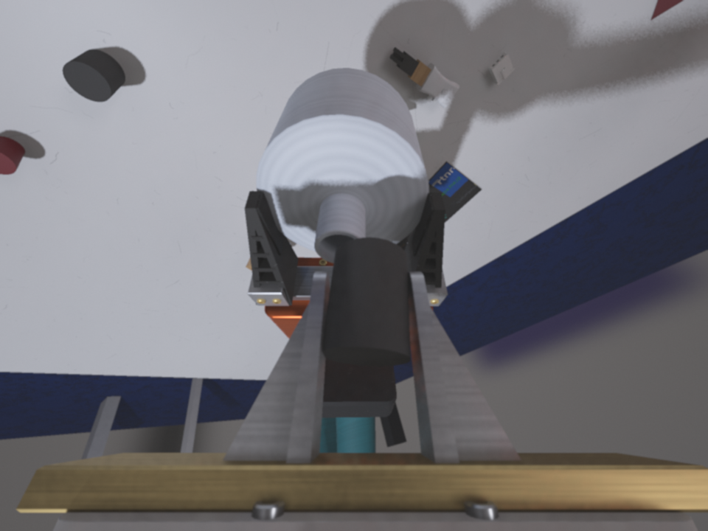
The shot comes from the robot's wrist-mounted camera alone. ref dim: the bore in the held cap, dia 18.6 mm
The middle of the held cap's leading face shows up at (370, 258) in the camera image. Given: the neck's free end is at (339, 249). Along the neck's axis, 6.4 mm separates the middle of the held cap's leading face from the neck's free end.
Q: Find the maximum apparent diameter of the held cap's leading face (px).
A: 72 px

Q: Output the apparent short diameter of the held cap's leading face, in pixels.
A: 39 px

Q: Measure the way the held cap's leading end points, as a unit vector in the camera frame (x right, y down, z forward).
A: [0.07, -0.85, 0.52]

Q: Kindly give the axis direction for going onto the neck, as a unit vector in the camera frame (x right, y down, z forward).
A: [0.01, -0.80, 0.61]

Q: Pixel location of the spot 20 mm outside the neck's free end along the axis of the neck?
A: (335, 301)

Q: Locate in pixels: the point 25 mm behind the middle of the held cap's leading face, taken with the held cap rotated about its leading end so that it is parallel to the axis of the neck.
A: (372, 336)

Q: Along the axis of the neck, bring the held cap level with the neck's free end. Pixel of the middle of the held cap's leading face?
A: (370, 243)

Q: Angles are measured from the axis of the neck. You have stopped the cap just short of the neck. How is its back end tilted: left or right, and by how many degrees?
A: Left, 3°

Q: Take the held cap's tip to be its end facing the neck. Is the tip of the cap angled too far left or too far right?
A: Too far right

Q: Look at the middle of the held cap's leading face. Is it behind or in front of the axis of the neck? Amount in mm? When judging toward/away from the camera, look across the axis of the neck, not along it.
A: in front, 3.5 mm

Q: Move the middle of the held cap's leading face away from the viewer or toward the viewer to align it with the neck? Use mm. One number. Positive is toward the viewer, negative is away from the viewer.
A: -3.5

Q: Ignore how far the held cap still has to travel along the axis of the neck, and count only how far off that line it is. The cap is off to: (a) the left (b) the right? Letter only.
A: b

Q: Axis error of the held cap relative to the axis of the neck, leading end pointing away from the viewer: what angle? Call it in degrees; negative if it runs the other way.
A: -6

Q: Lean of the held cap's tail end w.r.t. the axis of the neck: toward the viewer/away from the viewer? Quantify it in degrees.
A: away, 6 degrees

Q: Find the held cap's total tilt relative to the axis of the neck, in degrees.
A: 6 degrees
